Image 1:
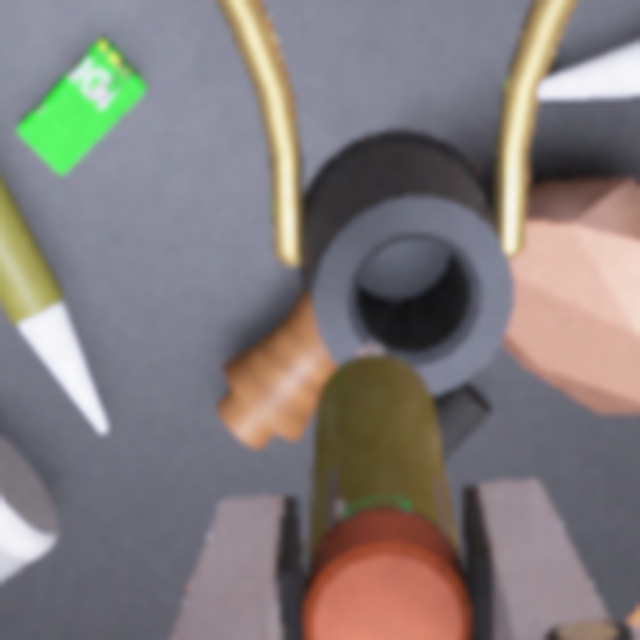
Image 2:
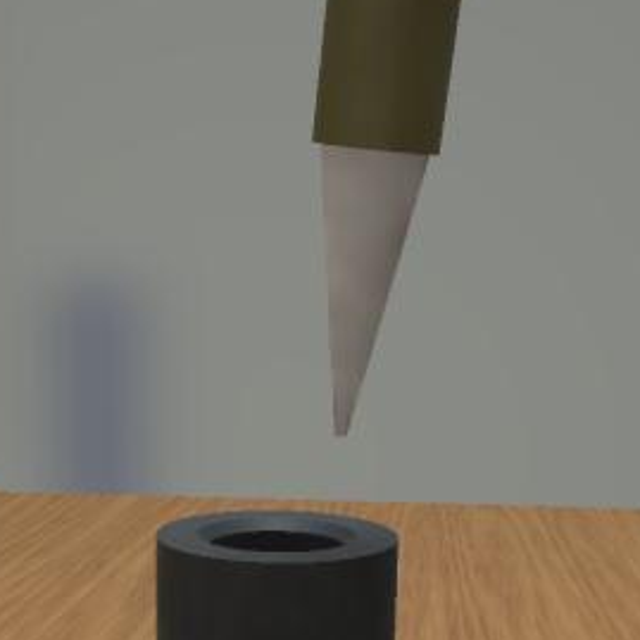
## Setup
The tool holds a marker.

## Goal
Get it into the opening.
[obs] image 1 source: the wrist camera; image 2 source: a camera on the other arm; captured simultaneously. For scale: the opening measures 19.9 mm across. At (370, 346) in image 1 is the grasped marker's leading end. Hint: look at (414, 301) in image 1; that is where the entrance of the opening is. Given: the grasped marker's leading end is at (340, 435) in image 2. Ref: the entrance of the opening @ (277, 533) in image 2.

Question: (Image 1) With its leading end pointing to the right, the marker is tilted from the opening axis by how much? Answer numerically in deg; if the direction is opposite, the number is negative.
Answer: 2
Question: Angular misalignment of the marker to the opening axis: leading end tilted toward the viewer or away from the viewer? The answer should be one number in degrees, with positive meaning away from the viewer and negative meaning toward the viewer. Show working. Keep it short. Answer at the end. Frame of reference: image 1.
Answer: If it were straight, the marker would be seen about 24° from end-on
It's seen about 13° from end-on
Its back end leans 24 - 13 = 11° toward the viewer, so its leading end points away from the viewer
Final answer: 11
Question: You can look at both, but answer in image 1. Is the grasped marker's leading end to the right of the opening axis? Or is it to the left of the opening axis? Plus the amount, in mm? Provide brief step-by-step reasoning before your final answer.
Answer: Leading end at (370, 346), opening at (414, 301)
Gap along the axis ≈ 14.3 mm
Pushed straight in, it lands at (363, 312)
Its miss has a component of 52.9 px to the left
Scale that way ≈ 5.84 px/mm
Offset = 52.9 / 5.84 = 9.1 mm
Final answer: 9.1 mm left
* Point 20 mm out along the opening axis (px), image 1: (429, 350)
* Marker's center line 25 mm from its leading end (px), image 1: (373, 386)
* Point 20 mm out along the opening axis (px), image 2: (279, 395)
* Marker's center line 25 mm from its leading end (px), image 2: (361, 261)
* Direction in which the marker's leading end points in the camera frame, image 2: [-0.10, 0.94, 0.32]
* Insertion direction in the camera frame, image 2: [-0.02, 0.99, 0.15]
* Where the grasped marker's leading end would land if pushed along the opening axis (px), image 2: (338, 532)
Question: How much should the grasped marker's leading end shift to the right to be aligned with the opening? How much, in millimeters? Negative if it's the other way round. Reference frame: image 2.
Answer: -8.9
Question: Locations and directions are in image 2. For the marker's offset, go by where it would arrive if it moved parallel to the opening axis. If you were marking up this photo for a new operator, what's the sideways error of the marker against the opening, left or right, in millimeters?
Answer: Right, 8.9 mm
